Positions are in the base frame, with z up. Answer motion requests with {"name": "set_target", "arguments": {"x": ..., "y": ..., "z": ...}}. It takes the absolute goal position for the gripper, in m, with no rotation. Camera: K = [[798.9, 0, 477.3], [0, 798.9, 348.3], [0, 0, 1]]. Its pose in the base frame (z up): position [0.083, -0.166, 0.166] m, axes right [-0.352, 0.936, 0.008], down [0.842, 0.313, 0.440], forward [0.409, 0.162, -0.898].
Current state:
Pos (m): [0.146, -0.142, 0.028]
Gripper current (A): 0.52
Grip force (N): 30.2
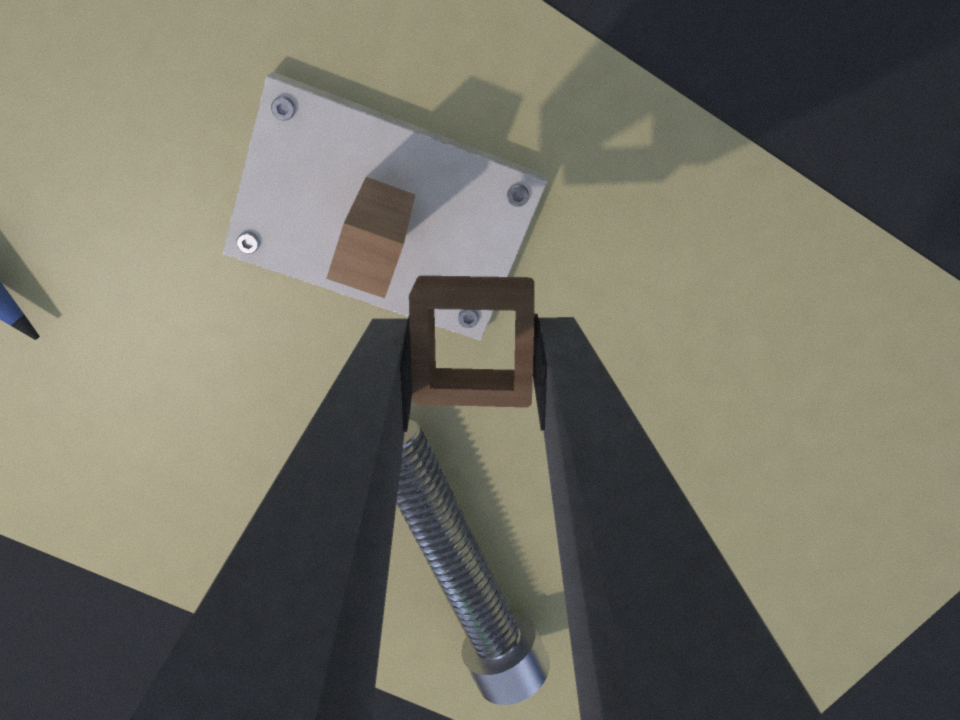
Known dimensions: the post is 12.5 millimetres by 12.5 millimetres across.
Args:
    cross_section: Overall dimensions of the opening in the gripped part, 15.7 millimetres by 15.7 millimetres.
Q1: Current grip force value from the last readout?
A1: 30.2 N

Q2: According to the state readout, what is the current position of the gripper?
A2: [0.146, -0.142, 0.028]

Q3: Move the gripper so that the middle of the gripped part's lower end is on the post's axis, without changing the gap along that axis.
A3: {"name": "set_target", "arguments": {"x": 0.144, "y": -0.166, "z": 0.028}}
